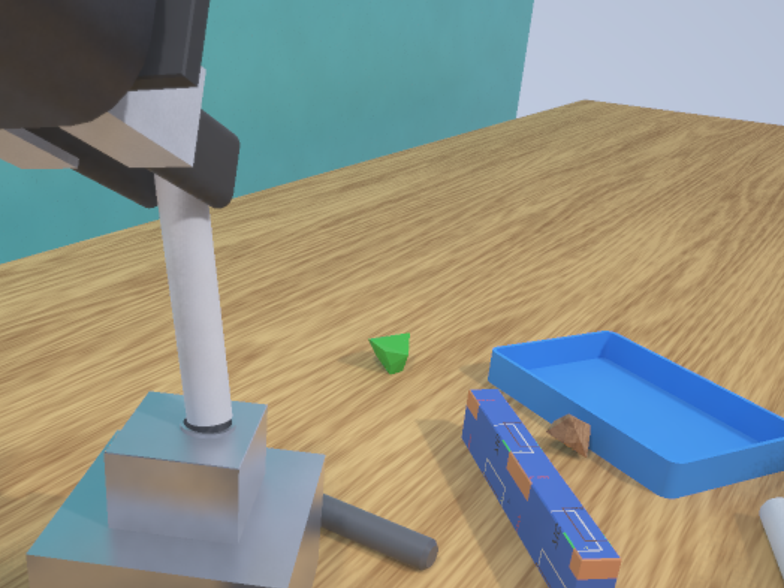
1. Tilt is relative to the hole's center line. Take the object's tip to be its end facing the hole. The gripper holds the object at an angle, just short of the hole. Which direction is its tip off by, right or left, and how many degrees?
Right, 7 degrees
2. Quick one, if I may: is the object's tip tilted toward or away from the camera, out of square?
Toward
